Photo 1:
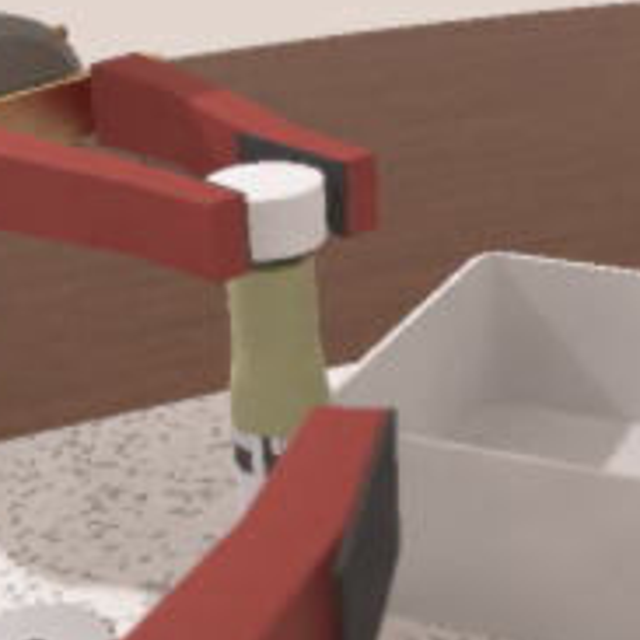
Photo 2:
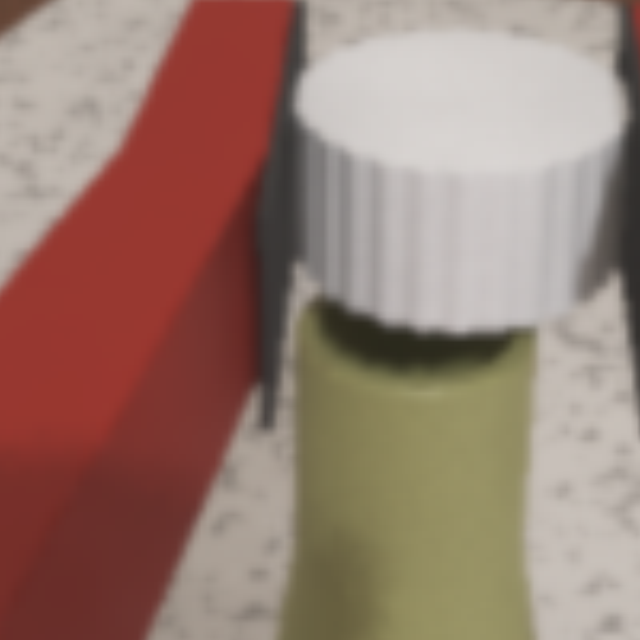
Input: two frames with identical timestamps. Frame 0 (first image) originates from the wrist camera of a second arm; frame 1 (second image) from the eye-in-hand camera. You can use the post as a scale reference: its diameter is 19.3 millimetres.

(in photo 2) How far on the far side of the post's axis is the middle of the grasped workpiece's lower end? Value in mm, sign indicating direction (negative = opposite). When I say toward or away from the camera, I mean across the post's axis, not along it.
3.3
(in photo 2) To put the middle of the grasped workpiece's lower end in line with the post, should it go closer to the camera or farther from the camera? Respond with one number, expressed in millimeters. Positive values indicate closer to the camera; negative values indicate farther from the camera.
3.3
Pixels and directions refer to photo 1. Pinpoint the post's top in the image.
[269, 254]
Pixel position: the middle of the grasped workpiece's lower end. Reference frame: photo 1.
[266, 238]
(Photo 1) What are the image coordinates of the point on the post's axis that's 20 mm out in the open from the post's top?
[263, 167]
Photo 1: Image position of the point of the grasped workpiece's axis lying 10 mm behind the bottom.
[263, 194]
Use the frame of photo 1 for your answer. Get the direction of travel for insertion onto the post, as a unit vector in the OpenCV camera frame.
[0.00, 0.86, 0.51]
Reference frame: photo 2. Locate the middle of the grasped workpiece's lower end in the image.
[457, 246]
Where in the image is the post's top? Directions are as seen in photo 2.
[416, 324]
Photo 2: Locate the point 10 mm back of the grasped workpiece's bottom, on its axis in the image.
[461, 131]
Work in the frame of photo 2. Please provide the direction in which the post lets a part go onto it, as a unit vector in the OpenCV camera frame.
[0.00, 0.90, 0.44]
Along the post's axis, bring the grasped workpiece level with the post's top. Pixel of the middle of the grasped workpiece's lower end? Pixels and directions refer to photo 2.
[455, 304]
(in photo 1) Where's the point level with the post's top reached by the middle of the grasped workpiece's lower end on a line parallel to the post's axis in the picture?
[267, 262]
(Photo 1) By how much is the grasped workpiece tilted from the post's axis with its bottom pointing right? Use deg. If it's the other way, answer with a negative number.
0
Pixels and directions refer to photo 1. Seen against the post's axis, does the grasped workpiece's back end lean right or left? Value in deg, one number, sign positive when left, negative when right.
0
